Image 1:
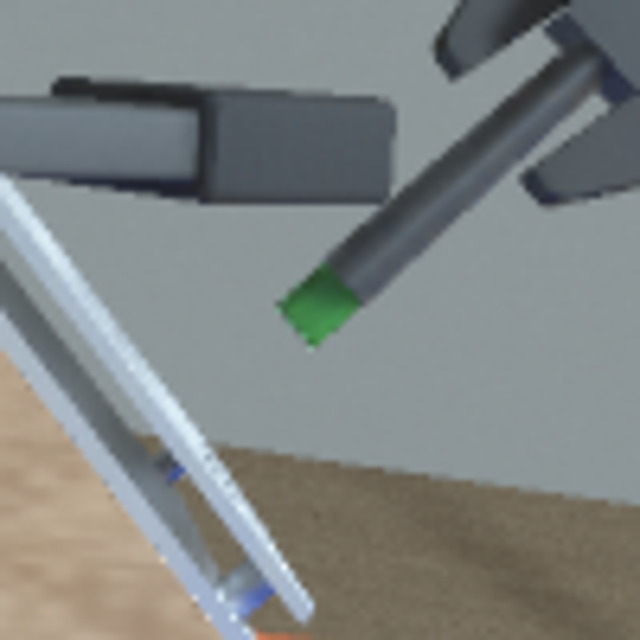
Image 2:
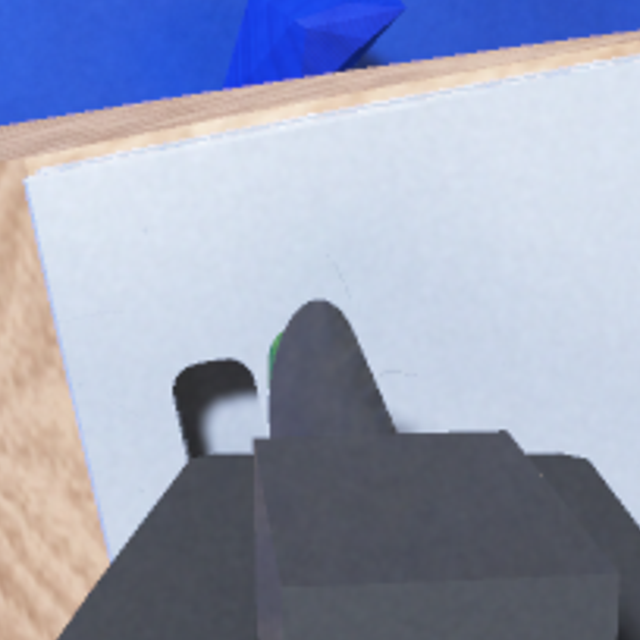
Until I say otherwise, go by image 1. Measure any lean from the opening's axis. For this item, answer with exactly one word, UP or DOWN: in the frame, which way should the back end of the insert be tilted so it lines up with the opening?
DOWN

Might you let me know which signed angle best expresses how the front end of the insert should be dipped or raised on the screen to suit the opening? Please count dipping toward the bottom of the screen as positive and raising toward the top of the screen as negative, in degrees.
-5°

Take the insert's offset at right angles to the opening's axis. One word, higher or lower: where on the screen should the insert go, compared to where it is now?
lower

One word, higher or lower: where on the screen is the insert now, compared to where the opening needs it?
higher

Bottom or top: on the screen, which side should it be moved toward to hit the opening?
bottom

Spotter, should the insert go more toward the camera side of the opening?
No
